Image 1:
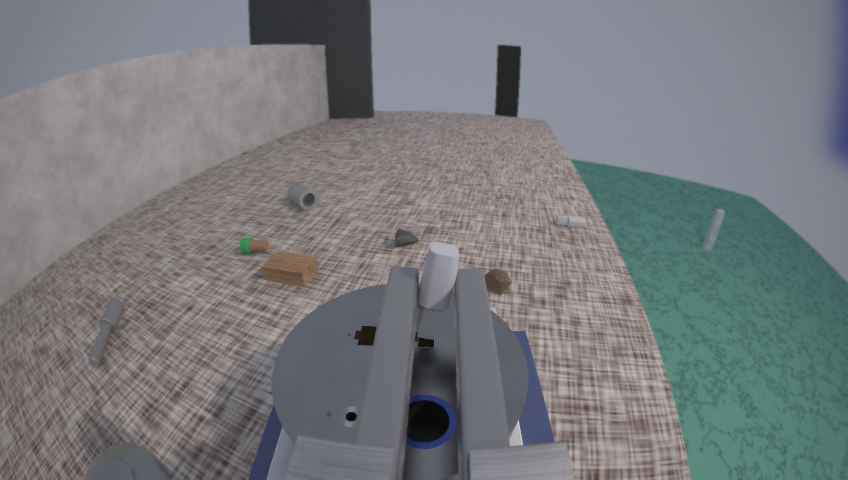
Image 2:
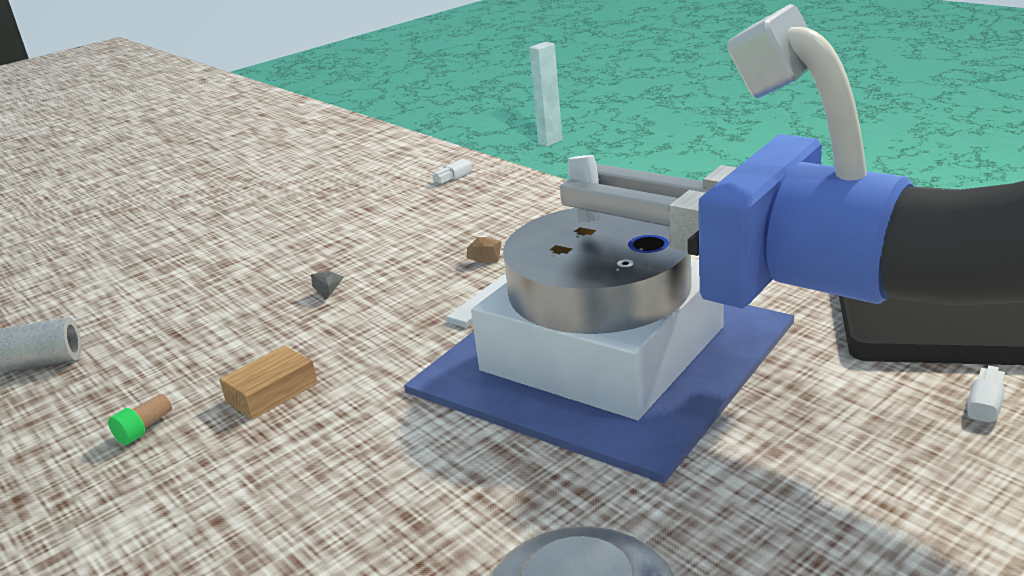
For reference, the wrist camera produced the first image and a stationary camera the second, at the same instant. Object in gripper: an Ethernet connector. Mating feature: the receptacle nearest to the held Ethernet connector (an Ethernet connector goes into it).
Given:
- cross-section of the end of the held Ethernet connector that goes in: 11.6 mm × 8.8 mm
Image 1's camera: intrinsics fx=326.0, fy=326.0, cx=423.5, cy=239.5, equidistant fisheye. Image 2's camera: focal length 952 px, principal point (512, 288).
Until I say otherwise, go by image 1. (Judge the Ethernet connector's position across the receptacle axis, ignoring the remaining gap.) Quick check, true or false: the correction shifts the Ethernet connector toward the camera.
False
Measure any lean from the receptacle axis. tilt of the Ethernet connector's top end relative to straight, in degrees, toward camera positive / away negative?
-11°
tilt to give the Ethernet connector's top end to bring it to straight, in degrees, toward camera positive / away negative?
+11°
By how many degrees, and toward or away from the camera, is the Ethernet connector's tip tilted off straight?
11 degrees, toward the camera.
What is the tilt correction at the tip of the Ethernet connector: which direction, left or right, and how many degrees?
Right, 11°
